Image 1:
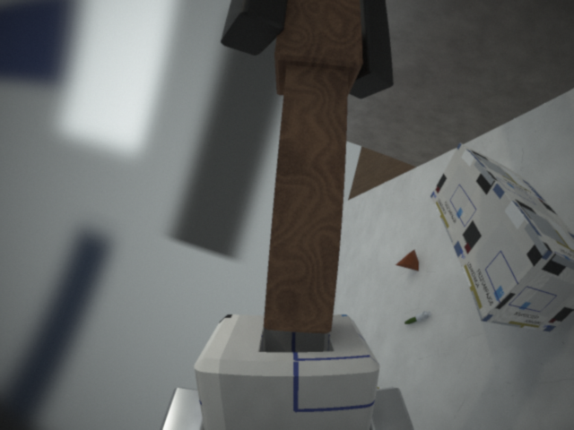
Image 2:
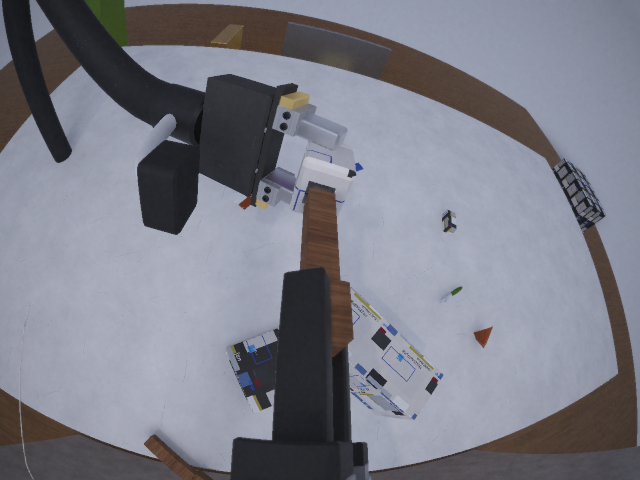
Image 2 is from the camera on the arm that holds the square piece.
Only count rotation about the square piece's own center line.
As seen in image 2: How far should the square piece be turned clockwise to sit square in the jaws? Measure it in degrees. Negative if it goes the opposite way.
-31
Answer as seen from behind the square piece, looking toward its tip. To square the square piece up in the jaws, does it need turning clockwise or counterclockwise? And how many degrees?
counterclockwise, 31°
